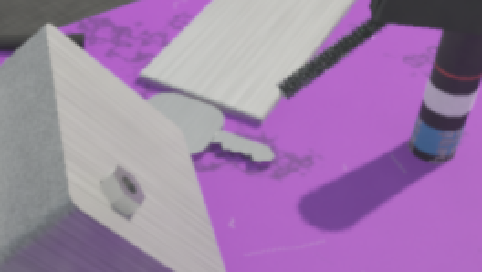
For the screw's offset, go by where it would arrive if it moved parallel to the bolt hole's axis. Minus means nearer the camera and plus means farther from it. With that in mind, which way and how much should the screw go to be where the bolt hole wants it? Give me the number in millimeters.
+10.4 mm
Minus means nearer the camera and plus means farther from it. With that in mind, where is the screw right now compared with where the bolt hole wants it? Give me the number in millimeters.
-10.4 mm
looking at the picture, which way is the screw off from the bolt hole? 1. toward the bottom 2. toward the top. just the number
1
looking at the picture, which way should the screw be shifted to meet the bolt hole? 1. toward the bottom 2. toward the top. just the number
2
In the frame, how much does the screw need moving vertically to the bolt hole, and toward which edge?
3.3 mm, toward the top edge
